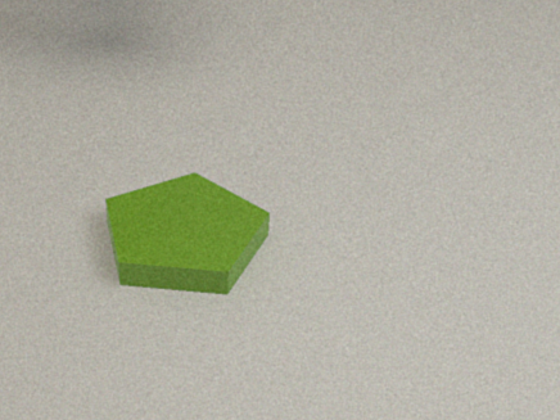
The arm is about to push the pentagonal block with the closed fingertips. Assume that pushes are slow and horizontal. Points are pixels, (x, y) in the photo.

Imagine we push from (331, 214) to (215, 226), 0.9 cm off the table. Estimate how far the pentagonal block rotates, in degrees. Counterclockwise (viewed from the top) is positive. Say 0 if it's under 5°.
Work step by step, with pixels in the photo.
In the photo, it goes mostly left.
The center of mass is at (183, 233).
The push's line passes through the center of mass.
Pushing left, through the center of mass, slides it with almost no turn.
Answer: 0
